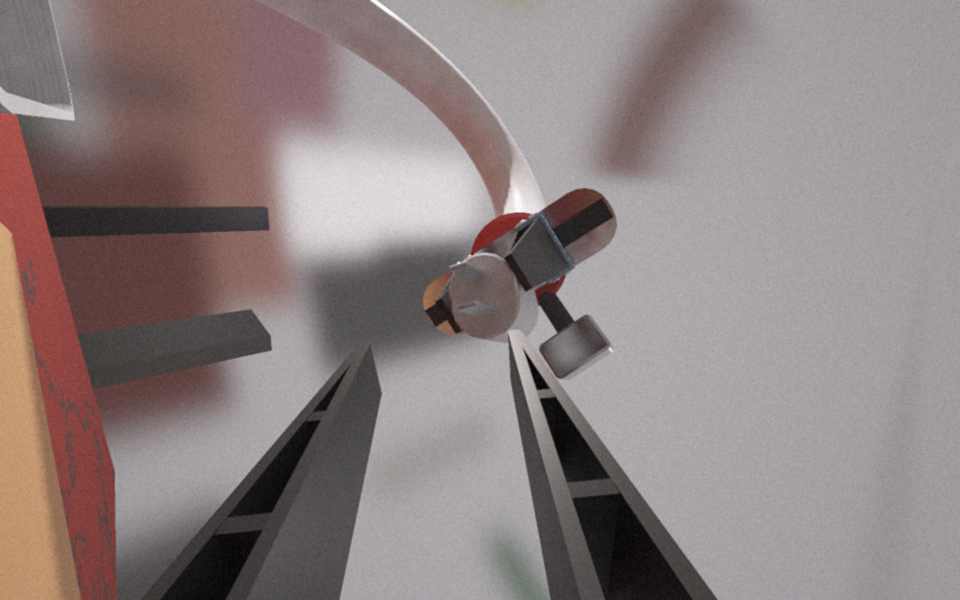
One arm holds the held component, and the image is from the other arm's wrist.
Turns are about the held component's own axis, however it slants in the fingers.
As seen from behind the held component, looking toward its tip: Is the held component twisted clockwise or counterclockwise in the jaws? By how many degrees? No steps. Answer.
counterclockwise, 15 degrees
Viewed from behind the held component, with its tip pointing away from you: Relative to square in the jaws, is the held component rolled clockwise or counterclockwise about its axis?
counterclockwise
